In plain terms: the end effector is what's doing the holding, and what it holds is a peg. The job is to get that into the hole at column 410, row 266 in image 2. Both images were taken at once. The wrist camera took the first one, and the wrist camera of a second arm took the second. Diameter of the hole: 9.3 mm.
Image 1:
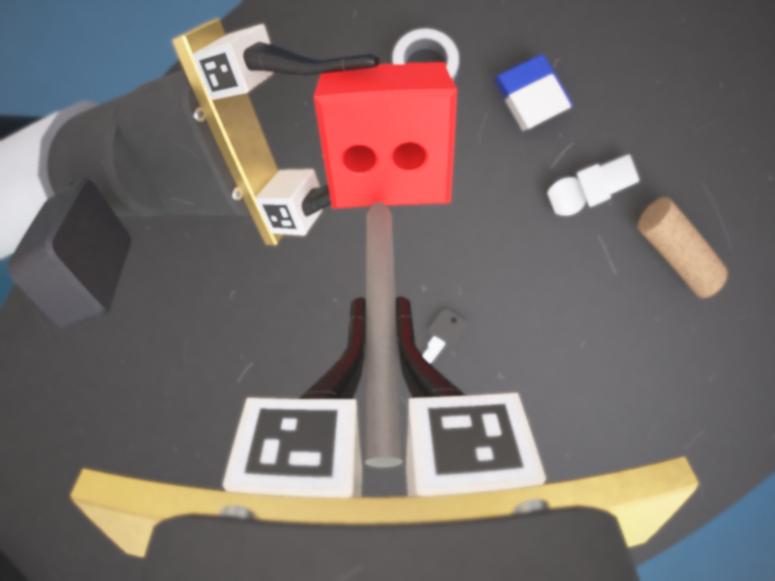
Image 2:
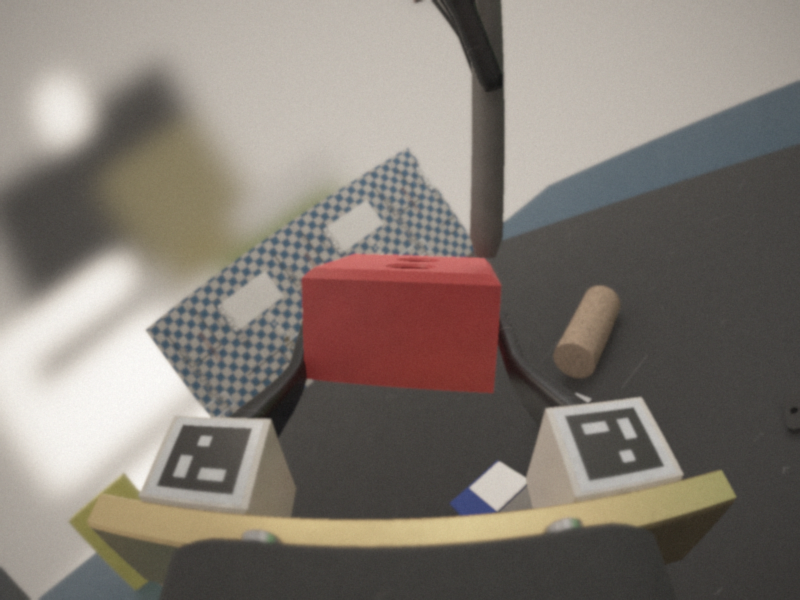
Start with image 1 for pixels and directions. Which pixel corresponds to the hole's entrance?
(359, 160)
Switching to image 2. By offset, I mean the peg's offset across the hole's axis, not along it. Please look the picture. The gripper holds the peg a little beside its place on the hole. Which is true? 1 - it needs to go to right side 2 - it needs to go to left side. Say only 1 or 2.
2
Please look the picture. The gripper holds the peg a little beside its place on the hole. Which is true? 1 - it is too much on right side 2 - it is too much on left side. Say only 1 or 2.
1
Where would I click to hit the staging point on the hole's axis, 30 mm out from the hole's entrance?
(413, 120)
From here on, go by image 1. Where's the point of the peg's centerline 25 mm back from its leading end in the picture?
(380, 269)
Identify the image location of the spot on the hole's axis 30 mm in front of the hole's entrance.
(355, 233)
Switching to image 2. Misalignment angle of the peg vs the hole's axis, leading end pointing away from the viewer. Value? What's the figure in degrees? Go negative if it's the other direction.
0
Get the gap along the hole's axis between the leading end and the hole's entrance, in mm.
2.1
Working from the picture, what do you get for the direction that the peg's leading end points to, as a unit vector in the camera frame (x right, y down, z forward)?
[-0.02, 0.98, 0.19]
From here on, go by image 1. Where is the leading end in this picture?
(379, 207)
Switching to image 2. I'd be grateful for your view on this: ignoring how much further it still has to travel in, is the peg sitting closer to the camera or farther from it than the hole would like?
farther
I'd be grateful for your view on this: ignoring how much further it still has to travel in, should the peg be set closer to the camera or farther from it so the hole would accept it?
closer
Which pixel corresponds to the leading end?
(485, 256)
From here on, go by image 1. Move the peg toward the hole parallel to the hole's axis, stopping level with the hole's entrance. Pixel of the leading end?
(379, 202)
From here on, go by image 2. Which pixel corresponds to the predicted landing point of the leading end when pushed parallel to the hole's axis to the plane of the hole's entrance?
(485, 266)
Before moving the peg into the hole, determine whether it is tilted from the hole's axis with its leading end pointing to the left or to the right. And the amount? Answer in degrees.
0 deg
